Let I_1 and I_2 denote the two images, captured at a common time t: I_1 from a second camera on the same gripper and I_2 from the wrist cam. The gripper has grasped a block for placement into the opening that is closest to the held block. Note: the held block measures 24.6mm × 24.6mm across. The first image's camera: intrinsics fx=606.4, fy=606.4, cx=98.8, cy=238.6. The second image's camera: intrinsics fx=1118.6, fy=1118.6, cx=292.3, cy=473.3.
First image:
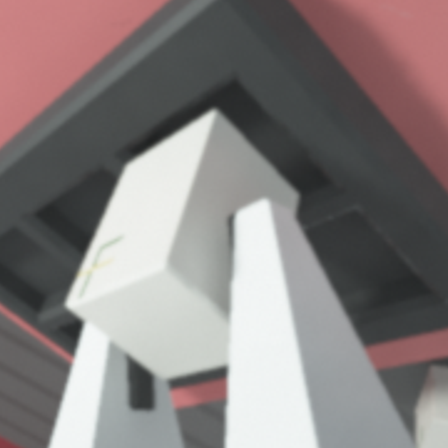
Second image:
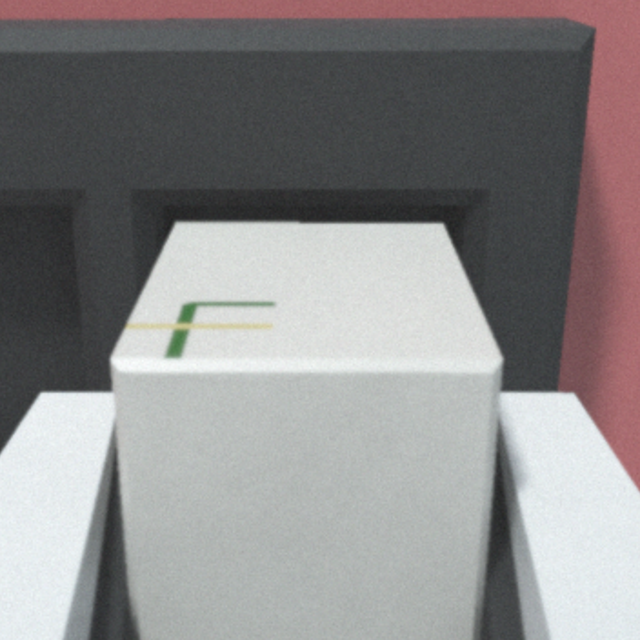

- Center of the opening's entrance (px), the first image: (224, 172)
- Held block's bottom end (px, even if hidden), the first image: (210, 177)
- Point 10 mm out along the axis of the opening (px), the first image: (214, 205)
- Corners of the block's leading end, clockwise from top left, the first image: (132, 164), (216, 111), (294, 191), (205, 232)
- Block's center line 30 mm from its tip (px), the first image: (174, 293)
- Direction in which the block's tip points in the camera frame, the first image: [0.32, -0.73, 0.61]
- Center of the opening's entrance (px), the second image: (309, 359)
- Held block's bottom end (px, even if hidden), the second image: (308, 347)
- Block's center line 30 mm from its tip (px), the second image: (306, 483)
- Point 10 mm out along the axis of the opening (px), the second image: (309, 395)
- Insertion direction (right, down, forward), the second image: [0.01, -0.43, 0.90]
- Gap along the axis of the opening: 4.4 mm
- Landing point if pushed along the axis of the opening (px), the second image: (308, 332)
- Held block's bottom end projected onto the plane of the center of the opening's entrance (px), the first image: (214, 163)
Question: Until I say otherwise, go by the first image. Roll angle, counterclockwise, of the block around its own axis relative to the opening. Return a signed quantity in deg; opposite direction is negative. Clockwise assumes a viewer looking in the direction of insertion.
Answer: 0
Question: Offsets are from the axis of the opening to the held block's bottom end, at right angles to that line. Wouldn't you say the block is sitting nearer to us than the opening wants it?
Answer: Yes
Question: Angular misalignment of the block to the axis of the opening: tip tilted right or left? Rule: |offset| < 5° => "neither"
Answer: neither
